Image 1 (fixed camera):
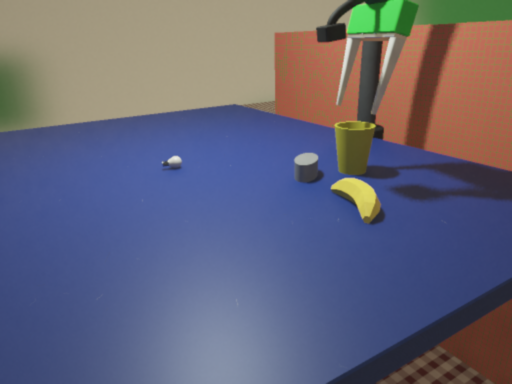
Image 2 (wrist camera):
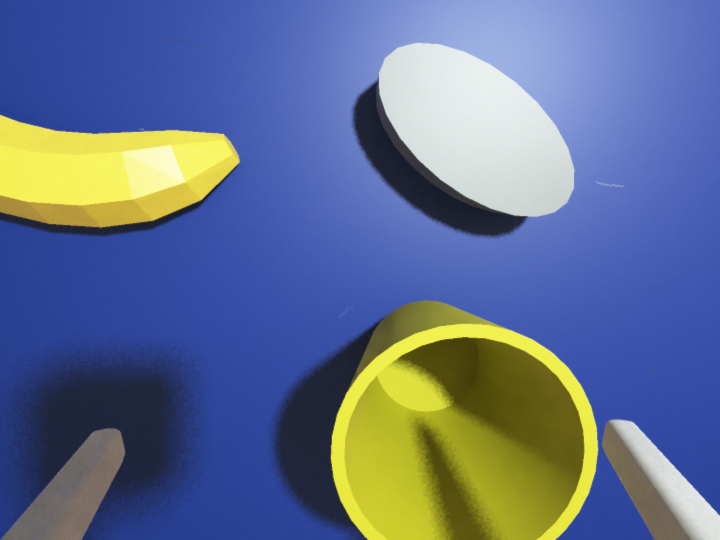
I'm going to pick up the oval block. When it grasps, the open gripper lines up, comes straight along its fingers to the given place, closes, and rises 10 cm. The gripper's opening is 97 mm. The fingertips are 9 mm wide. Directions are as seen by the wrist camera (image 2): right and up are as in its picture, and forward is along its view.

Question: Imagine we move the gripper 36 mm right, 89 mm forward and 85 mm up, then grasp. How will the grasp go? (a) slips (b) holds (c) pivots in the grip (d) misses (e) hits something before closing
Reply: b

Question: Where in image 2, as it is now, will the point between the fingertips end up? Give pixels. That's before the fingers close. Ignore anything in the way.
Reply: (462, 128)

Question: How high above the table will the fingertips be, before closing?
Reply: 21 mm

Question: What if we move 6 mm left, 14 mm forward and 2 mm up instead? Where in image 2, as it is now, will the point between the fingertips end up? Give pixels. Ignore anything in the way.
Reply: (338, 411)

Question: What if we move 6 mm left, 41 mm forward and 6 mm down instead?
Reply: (340, 415)

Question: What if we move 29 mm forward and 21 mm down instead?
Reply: (362, 487)

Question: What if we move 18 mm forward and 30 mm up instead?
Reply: (362, 287)

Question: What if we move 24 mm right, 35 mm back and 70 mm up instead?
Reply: (540, 12)

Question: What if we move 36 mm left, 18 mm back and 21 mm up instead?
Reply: (152, 344)

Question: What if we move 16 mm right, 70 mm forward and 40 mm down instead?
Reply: (412, 496)

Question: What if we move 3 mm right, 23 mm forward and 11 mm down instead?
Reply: (376, 456)
